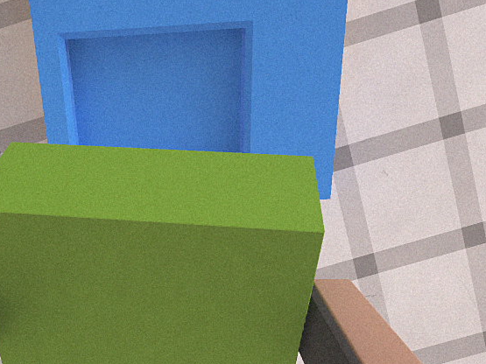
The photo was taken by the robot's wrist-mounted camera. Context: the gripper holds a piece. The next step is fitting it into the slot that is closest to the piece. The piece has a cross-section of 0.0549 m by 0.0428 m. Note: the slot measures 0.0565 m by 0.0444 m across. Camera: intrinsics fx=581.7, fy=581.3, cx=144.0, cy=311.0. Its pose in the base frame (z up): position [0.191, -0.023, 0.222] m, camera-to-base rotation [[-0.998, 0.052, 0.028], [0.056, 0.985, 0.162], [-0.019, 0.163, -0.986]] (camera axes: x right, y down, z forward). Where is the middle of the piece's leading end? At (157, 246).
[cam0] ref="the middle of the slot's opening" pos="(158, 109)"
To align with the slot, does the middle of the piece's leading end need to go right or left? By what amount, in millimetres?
right, 1.6 mm
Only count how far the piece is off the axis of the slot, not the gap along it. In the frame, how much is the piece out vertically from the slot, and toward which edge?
15.4 mm, toward the bottom edge
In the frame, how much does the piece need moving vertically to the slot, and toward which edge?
15.4 mm, toward the top edge
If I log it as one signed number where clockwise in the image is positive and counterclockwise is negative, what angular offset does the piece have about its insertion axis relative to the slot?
3°
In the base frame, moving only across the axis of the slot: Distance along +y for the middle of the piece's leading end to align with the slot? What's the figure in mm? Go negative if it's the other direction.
-14.5
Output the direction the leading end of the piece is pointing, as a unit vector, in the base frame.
[-0.16, -0.51, -0.84]
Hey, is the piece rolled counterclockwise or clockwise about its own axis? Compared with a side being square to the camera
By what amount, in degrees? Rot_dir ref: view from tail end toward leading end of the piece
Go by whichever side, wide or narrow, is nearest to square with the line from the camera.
counterclockwise, 11°
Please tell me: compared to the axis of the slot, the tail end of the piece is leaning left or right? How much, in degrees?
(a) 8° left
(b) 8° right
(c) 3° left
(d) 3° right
a
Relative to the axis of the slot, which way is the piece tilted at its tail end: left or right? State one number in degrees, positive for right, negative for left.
-8
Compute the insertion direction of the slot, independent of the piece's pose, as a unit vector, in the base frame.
[0.00, -0.30, -0.95]
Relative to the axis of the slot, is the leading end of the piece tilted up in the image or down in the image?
up
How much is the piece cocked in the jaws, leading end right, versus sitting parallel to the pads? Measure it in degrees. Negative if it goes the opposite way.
8
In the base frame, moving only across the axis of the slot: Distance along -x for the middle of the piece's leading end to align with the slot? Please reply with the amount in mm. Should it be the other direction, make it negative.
2.5
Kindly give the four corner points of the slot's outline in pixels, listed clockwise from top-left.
(63, 39), (246, 27), (243, 172), (79, 181)
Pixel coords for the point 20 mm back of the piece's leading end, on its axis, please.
(143, 309)
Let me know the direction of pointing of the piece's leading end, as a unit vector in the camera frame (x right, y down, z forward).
[0.14, -0.65, 0.75]
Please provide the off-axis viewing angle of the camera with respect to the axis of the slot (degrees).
8°
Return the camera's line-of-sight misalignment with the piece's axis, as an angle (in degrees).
35°
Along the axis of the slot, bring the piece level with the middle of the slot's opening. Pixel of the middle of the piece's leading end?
(152, 156)
